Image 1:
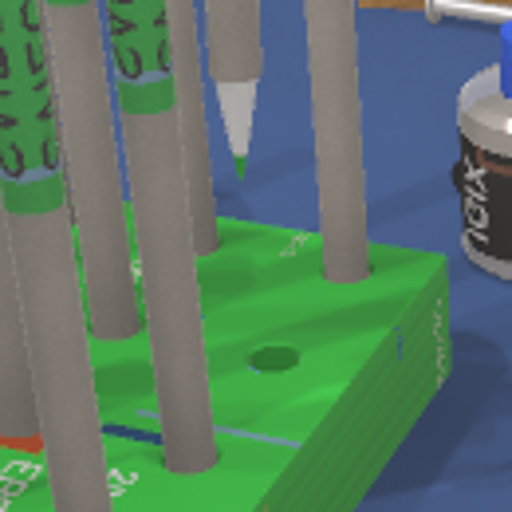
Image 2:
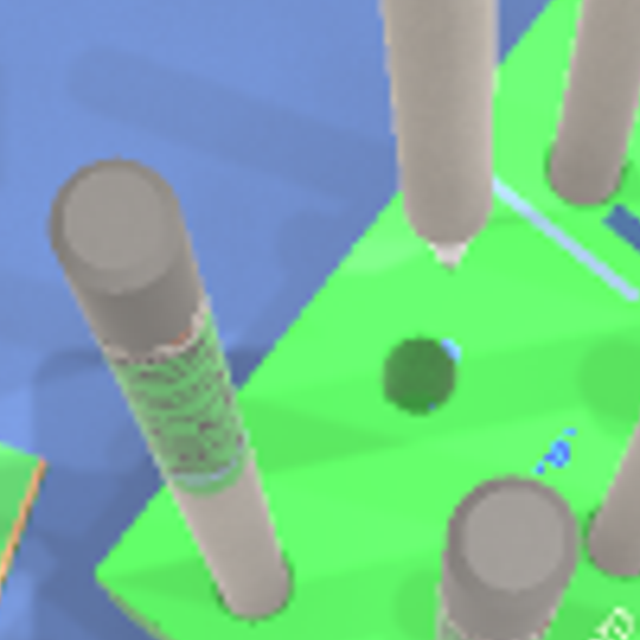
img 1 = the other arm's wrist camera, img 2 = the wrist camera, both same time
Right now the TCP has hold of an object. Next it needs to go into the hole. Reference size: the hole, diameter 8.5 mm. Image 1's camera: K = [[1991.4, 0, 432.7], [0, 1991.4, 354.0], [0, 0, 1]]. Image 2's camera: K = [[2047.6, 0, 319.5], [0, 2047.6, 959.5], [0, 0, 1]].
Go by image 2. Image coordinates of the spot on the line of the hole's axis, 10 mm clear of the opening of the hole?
(419, 346)
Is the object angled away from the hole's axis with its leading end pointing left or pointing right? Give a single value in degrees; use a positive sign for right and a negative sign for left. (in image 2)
2
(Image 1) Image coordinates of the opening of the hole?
(274, 356)
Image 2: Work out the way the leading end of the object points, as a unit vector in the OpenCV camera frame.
[0.08, 0.00, 1.00]
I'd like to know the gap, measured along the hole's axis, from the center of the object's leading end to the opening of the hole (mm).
33.4
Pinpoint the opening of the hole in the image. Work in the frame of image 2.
(418, 373)
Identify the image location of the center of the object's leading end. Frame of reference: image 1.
(240, 178)
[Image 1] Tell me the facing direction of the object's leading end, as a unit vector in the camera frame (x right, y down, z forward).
[-0.01, 0.85, 0.53]
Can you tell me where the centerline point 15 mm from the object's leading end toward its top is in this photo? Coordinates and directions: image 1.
(236, 88)
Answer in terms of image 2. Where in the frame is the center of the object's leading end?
(451, 269)
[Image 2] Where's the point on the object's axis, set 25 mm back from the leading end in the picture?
(446, 168)
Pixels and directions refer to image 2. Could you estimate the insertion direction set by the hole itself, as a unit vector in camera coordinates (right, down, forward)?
[0.04, 0.00, 1.00]
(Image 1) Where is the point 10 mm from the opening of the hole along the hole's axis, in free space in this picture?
(269, 304)
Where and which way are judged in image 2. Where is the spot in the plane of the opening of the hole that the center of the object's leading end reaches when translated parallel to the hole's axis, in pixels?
(443, 370)
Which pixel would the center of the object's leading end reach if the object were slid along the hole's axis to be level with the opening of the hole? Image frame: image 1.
(258, 360)
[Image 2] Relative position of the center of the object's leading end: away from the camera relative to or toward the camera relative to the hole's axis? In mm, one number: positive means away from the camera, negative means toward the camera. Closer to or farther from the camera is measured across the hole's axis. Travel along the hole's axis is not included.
0.5
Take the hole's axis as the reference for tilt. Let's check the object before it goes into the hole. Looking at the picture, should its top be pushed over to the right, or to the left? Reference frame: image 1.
Left
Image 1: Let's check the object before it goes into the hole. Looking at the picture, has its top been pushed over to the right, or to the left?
Right
